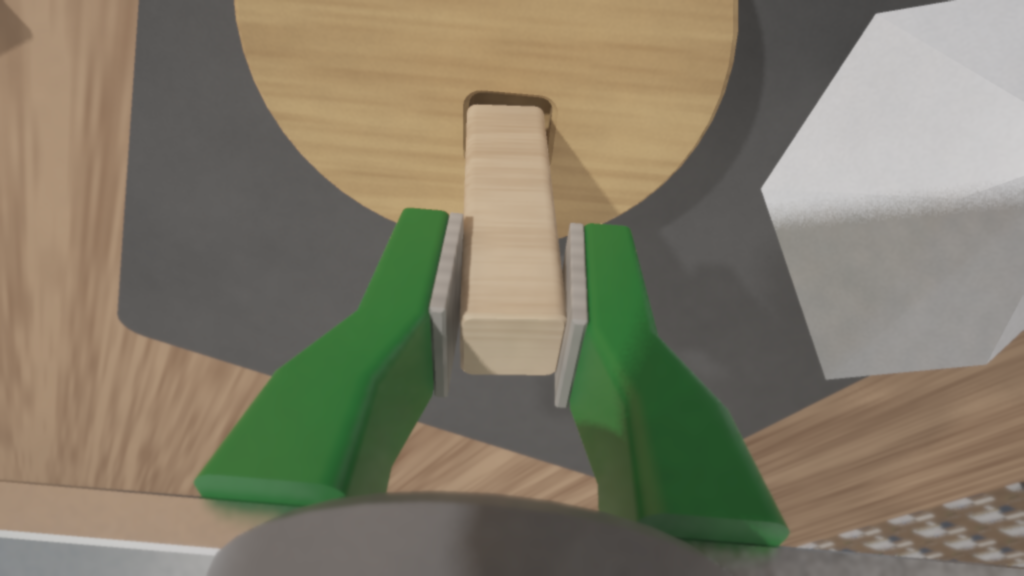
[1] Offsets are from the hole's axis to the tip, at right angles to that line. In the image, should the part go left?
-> No

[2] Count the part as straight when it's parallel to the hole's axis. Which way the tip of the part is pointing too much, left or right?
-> It points too much to the left.
